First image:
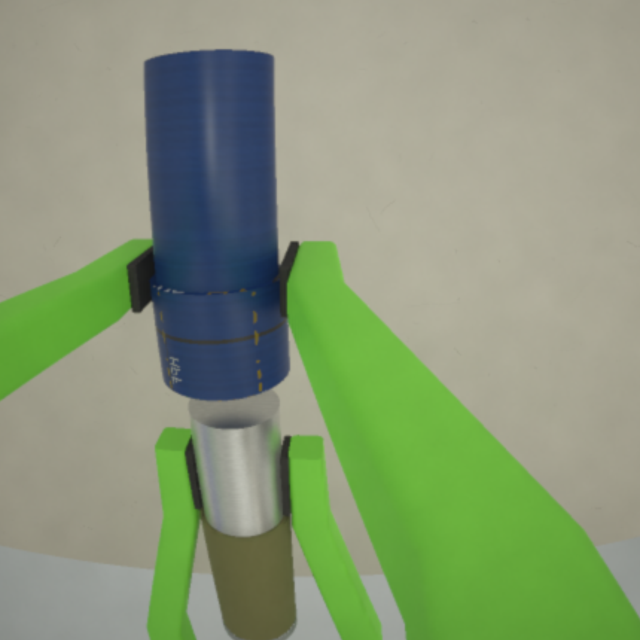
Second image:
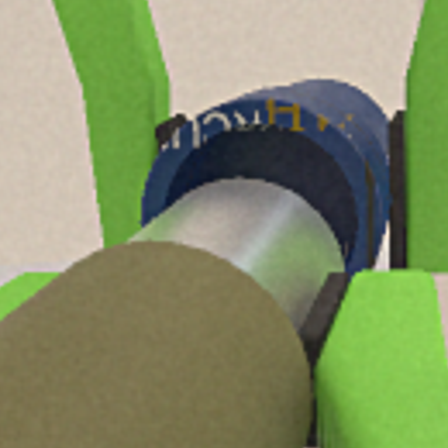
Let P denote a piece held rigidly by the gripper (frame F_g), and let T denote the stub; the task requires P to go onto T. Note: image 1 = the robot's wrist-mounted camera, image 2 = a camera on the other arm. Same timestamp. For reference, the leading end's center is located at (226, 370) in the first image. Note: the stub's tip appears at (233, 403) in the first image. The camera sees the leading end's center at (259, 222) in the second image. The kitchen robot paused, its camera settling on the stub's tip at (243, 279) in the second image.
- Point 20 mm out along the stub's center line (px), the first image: (227, 325)
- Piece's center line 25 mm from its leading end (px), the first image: (216, 259)
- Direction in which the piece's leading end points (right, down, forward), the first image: [0.01, 0.96, 0.29]
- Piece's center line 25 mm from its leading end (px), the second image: (288, 190)
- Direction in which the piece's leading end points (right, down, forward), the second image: [0.02, 0.27, -0.96]
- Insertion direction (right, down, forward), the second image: [0.00, 0.31, -0.95]
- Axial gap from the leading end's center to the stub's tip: 11.0 mm
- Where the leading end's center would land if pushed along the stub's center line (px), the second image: (240, 244)
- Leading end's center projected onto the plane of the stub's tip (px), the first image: (230, 412)
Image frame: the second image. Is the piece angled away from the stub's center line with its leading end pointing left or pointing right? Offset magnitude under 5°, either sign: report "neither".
neither
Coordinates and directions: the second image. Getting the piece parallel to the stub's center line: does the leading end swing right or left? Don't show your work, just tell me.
Left
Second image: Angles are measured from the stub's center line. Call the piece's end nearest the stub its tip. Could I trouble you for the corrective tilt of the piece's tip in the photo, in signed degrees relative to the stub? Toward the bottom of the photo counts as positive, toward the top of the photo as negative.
+2°
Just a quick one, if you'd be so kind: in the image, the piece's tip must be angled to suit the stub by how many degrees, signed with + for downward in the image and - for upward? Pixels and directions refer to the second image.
+2°
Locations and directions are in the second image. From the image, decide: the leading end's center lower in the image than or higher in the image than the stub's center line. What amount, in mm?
3.9 mm higher
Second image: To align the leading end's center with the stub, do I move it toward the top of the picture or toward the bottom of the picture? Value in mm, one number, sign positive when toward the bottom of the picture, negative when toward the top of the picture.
+3.9
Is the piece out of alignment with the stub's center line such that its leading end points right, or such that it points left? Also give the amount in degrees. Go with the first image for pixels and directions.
1° right
